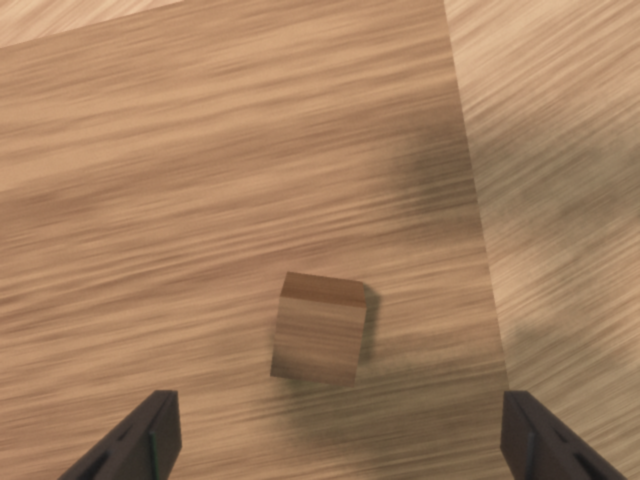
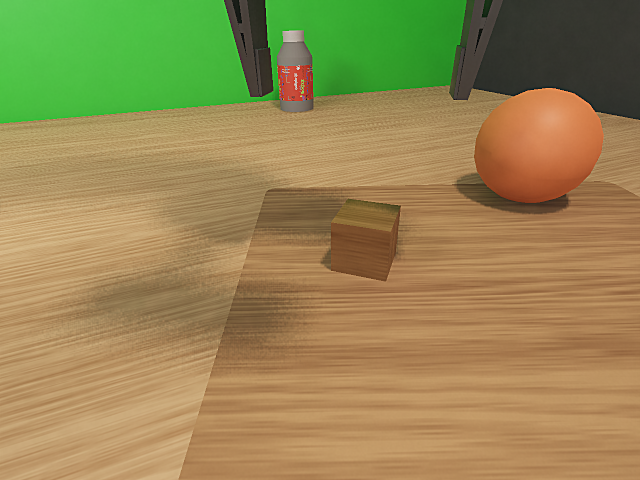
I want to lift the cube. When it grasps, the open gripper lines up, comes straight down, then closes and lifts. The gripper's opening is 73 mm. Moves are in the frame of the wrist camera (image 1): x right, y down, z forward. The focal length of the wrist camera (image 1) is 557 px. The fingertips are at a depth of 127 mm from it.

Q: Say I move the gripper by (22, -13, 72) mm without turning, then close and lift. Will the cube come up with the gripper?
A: No.

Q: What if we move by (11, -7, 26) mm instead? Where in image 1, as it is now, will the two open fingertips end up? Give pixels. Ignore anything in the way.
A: (244, 363) and (511, 363)

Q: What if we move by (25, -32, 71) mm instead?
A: (300, 265) and (507, 264)

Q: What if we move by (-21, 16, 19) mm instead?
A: (118, 457) and (396, 459)

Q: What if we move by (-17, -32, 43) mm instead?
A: (161, 270) and (400, 269)

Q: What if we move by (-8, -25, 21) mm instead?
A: (170, 298) and (446, 297)

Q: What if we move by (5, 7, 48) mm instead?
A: (233, 391) and (466, 392)
